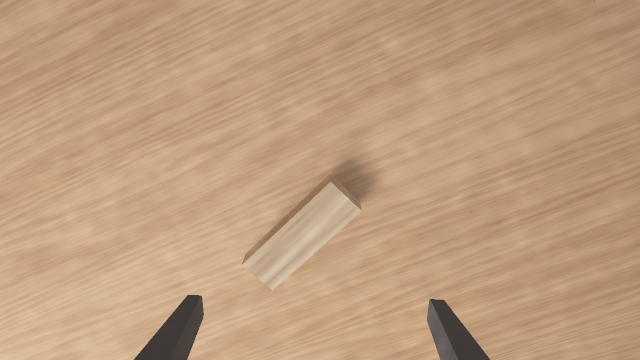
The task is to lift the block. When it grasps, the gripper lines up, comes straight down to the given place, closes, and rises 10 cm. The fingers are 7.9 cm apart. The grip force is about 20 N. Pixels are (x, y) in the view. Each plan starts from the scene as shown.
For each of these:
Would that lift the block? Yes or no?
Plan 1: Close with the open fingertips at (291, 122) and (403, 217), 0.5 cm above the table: No
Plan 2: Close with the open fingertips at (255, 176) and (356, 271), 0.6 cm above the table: Yes
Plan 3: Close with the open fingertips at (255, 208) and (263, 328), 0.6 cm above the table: No
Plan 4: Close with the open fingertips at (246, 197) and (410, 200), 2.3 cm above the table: No
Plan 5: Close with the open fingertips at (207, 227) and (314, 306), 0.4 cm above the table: Yes
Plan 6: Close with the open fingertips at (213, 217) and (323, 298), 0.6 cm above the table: Yes
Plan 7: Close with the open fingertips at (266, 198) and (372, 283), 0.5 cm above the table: Yes
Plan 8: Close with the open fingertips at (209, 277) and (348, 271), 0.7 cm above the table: No
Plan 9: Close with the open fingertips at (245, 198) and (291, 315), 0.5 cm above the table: Yes
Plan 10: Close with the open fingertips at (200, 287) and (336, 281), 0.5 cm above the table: No
